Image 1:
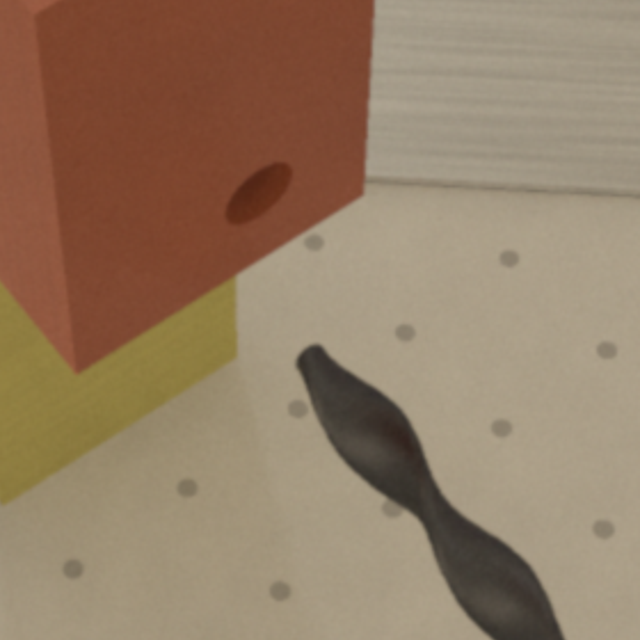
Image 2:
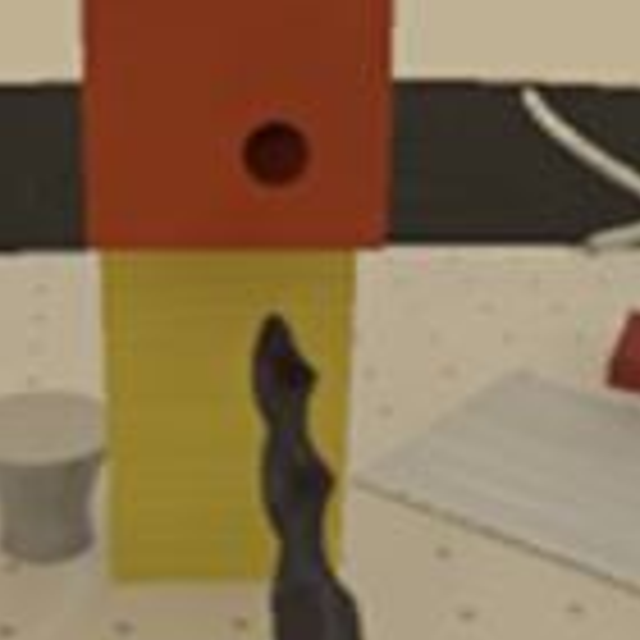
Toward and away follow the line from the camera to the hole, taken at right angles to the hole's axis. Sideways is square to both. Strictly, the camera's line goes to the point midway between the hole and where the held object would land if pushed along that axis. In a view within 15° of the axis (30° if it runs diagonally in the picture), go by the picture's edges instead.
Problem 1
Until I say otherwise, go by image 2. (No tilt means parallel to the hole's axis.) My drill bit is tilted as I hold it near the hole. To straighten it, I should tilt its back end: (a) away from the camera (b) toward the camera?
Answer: b

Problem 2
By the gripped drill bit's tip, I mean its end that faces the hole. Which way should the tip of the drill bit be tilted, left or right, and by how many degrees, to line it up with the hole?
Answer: Left, 2 degrees

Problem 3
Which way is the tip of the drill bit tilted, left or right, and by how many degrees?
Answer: Right, 2 degrees

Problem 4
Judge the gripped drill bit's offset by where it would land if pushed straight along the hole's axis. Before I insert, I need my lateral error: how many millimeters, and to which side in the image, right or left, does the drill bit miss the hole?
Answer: 5.7 mm, left

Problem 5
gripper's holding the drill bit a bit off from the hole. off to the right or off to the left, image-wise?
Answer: to the left

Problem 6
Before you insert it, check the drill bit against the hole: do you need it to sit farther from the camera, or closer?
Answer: Closer

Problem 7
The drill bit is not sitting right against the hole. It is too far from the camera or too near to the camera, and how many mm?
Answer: Too far from the camera, by 26.1 mm.
